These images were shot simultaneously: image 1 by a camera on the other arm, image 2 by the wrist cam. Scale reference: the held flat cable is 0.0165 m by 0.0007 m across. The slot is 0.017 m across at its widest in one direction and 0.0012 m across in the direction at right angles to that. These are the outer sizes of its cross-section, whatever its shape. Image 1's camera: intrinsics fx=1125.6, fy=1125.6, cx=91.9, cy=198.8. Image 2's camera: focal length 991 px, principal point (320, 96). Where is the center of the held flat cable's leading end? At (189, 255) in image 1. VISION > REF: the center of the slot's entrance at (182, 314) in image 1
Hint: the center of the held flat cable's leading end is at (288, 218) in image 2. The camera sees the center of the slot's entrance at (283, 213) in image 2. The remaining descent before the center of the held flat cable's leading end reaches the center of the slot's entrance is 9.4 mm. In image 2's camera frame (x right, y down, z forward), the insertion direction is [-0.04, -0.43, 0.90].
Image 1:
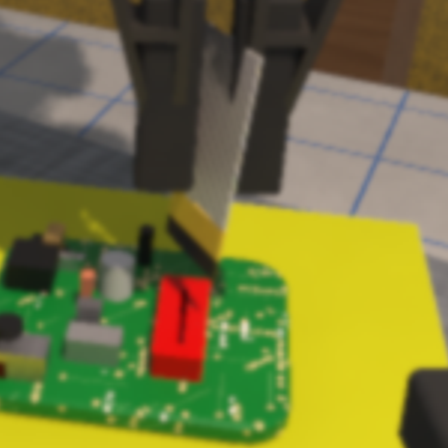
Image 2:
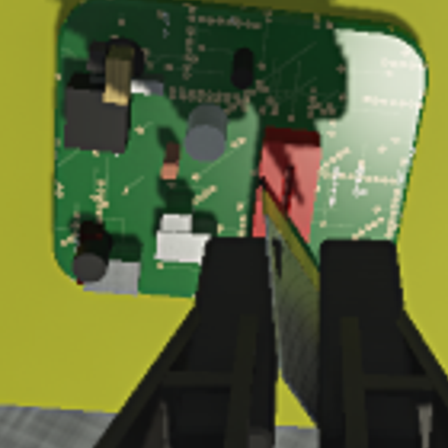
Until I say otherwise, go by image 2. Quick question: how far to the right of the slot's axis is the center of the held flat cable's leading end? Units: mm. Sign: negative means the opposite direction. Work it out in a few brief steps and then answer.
Leading end at (288, 218), slot at (283, 213)
Gap along the axis ≈ 9.4 mm
Pushed straight in, it lands at (288, 185)
Its miss has a component of 4.4 px to the right
Scale that way ≈ 6.47 px/mm
Offset = 4.4 / 6.47 = 0.7 mm
So: +0.7

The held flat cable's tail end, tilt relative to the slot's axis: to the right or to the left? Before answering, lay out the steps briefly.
Leading end at (288, 218)
30 mm back along its center line: (307, 356)
If it were straight, that would be at (290, 356)
The difference has a component of 17.2 px to the right
At about 8.48 px/mm, that's 17.2 / 8.48 = 2.0 mm
Its tail end leans asin(2.0 / 30) = 4° that way, so its leading end points to the left
So: right

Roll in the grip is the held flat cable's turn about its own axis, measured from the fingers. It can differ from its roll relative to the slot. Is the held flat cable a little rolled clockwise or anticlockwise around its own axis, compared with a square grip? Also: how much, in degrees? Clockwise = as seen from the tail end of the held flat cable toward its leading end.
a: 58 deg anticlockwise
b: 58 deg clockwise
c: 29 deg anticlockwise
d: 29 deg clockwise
c

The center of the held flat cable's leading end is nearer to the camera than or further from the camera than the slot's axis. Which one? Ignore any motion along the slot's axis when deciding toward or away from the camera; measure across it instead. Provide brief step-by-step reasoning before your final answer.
Image 2: leading end at (288, 218), slot at (283, 213)
Image 1: leading end at (189, 255), slot at (182, 314)
Let g be the gap along the axis, d the offset away from image 2's camera, and s the offset to the right in image 2
s ≈ 0.7 mm
In image 2 it looks 0.7 mm out along the axis: 0.53 g + 0.85 d = 0.7
In image 1 it looks 10.6 mm out along the axis: 0.82 g - 0.56 d + 0.07 s = 10.6
Solving: g = 9.4 mm, d = -5.0 mm
So: nearer

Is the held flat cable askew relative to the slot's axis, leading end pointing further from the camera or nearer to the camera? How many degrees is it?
0 deg

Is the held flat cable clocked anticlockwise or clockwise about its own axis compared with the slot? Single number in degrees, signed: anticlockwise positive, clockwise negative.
+35

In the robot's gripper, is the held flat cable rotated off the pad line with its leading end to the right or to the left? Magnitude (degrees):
left, 6 deg

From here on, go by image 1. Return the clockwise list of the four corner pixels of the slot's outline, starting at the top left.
(182, 288), (188, 288), (182, 343), (175, 342)

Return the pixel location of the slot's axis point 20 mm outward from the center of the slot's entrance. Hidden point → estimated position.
(193, 217)

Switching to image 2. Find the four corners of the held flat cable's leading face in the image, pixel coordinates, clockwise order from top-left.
(259, 177), (263, 175), (316, 258), (312, 260)

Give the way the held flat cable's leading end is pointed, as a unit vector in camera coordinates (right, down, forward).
[-0.10, -0.43, 0.90]

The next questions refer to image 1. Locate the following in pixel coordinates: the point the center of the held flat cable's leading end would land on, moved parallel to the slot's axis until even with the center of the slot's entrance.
(184, 299)
